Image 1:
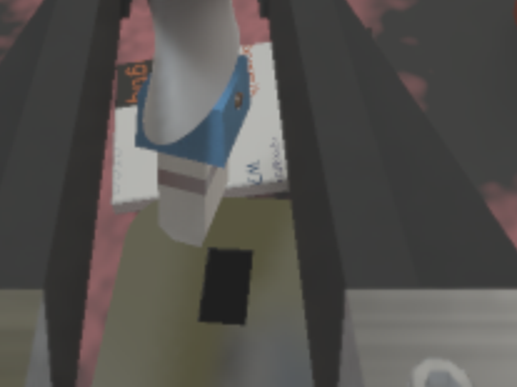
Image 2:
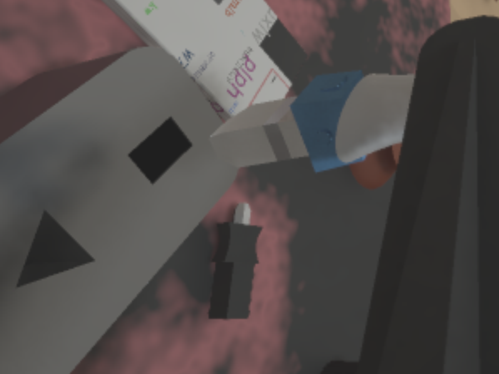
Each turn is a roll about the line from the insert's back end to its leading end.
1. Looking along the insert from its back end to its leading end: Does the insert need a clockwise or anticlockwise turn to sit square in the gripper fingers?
anticlockwise
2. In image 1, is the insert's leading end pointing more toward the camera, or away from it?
away
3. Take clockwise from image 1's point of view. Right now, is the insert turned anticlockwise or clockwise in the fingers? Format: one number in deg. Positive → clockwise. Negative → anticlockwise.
+19
